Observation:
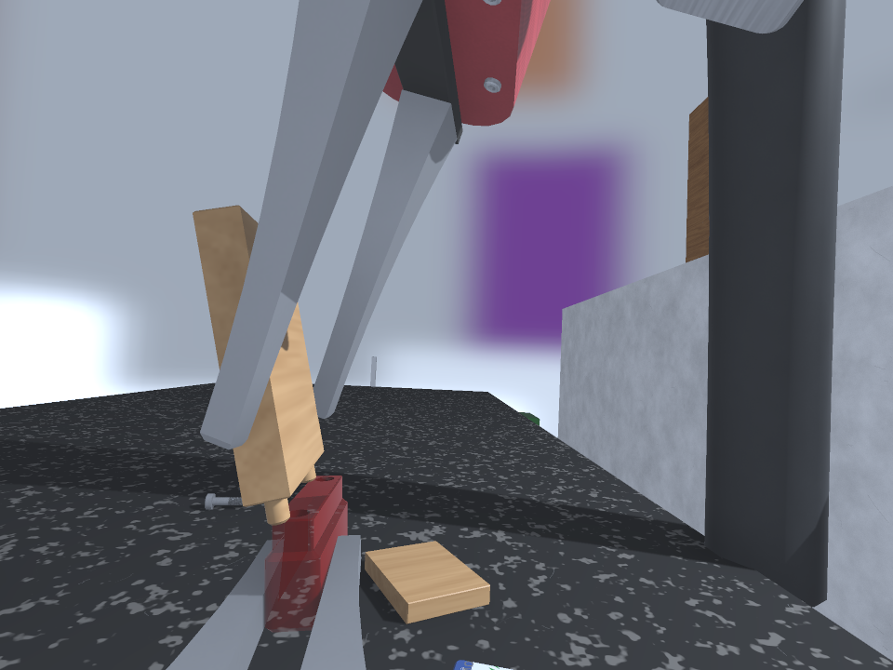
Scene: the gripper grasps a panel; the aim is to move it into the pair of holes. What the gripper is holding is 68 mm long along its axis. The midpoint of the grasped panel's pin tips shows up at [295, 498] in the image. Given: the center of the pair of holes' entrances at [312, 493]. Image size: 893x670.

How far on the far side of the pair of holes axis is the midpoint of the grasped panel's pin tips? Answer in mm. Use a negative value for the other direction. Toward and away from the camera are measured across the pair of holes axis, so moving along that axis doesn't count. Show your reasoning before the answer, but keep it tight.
Leading end at [295, 498], pair of holes at [312, 493]
Gap along the axis ≈ 1.1 mm
Pushed straight in, it lands at [295, 503]
Its miss has a component of 7.5 px to the near side
Scale that way ≈ 1.02 px/mm
Offset = 7.5 / 1.02 = 7.4 mm
So: -7.4
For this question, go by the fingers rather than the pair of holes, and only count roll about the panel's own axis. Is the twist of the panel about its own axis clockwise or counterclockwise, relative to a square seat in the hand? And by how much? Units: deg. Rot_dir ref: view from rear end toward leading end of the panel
11° counterclockwise
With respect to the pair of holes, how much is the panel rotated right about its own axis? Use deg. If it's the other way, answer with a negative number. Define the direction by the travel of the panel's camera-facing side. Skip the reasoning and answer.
2
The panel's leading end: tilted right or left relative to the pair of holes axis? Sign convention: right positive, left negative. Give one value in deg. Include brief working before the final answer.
Leading end at [295, 498]
50 mm back along its center line: [261, 302]
If it were straight, that would be at [295, 300]
The difference has a component of 33.9 px left
At about 4.16 px/mm, that's 33.9 / 4.16 = 8.1 mm
Its rear end leans asin(8.1 / 50) = 9° that way, so its leading end points right
So: 9
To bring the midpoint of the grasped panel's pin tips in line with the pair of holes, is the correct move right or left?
Right
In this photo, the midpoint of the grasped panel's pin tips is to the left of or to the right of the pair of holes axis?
Left
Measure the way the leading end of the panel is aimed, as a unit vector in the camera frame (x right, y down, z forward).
[0.18, 0.98, -0.02]
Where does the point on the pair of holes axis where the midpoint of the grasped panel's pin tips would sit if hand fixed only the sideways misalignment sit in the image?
[312, 489]
